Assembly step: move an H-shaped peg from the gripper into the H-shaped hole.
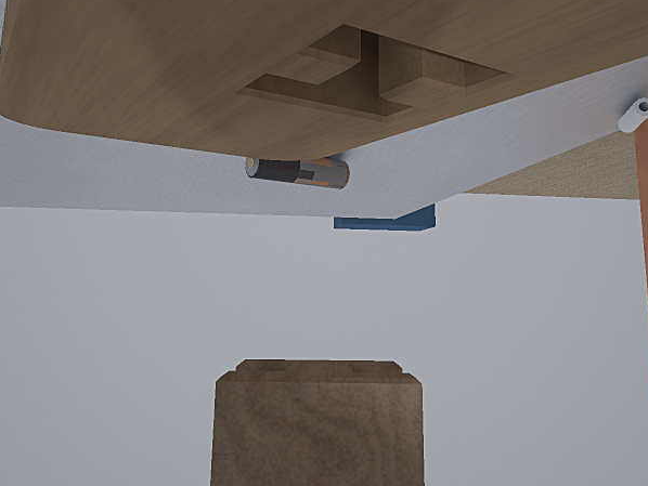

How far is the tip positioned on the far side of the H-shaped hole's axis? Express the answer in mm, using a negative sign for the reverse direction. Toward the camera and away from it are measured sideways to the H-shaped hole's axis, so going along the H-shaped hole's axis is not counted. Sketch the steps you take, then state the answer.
Tip at (319, 367), H-shaped hole at (370, 85)
Gap along the axis ≈ 39.8 mm
Pushed straight in, it lands at (323, 112)
Its miss has a component of 27.6 px farther from the camera
Scale that way ≈ 2.02 px/mm
Offset = 27.6 / 2.02 = 13.7 mm
Answer: +13.7

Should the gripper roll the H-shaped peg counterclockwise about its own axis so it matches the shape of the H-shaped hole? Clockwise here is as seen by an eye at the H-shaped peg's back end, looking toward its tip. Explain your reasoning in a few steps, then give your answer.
Across its tip, its midline runs from (235, 366) to (403, 368)
Matched to the H-shaped hole, that would run from (242, 371) to (385, 364)
So it's rolled about 32° counterclockwise
Answer: No

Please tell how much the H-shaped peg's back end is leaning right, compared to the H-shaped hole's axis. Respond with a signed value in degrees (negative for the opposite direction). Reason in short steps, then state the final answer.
Tip at (319, 367)
10 mm back along its center line: (318, 439)
If it were straight, that would be at (318, 438)
The difference has a component of 0.2 px right
At about 6.81 px/mm, that's 0.2 / 6.81 = 0.0 mm
Its back end leans asin(0.0 / 10) = 0° that way
Answer: 0

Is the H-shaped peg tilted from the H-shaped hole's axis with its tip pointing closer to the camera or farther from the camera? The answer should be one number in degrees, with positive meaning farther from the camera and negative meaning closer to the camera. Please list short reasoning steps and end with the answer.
If it were straight, the H-shaped peg would be seen about 98° from end-on
It's seen about 96° from end-on
Its back end leans 98 - 96 = 2° closer to the camera, so its tip points farther from the camera
Answer: +2

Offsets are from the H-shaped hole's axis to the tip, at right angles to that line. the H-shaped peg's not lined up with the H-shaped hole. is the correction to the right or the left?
to the right

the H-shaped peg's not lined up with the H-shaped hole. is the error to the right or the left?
to the left
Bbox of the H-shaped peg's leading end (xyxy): [225, 359, 413, 378]
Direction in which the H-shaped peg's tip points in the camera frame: [0.01, -0.97, 0.23]
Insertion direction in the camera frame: [0.02, -0.98, 0.19]
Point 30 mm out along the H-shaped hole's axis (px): (370, 305)
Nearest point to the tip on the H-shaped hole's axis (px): (369, 384)
